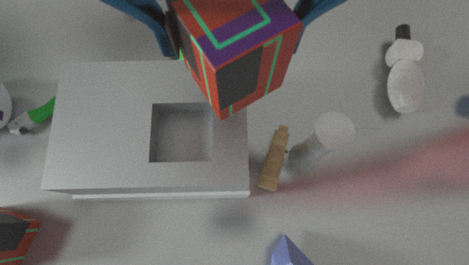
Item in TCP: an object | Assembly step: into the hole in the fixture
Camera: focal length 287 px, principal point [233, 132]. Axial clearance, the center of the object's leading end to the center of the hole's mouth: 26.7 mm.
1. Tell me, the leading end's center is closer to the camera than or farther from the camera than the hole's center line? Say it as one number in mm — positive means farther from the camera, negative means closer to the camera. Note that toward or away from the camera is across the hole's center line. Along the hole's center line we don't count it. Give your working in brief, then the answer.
Leading end at [232, 76], hole at [181, 131]
Gap along the axis ≈ 26.7 mm
Pushed straight in, it lands at [232, 99]
Its miss has a component of 19.1 px farther from the camera
Scale that way ≈ 1.73 px/mm
Offset = 19.1 / 1.73 = 11.0 mm
So: 11.0
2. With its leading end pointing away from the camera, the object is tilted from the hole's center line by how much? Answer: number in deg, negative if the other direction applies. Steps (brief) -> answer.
If it were straight, the object would be seen about 28° from end-on
It's seen about 28° from end-on
Its back end leans 28 - 28 = 0°
So: 0
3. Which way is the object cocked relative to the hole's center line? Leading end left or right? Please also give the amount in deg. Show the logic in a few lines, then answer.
Leading end at [232, 76]
30 mm back along its center line: [232, 36]
If it were straight, that would be at [232, 36]
The difference has a component of 0.0 px left
At about 2.76 px/mm, that's 0.0 / 2.76 = 0.0 mm
Its back end leans asin(0.0 / 30) = 0° that way
So: 0°
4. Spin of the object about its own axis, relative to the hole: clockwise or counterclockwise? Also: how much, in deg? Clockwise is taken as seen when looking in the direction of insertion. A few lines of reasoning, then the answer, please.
Across its leading end, its midline runs from [203, 92] to [261, 60]
Matched to the hole, that would run from [199, 77] to [266, 75]
So it's rolled about 30° counterclockwise
So: 30° counterclockwise
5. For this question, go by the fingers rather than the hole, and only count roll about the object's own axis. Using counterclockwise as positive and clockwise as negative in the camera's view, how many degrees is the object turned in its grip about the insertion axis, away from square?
+30°
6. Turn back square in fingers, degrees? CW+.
+30°
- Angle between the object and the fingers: 0°
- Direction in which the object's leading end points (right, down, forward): [0.00, 0.29, 0.96]
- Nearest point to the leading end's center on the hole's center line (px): [171, 113]
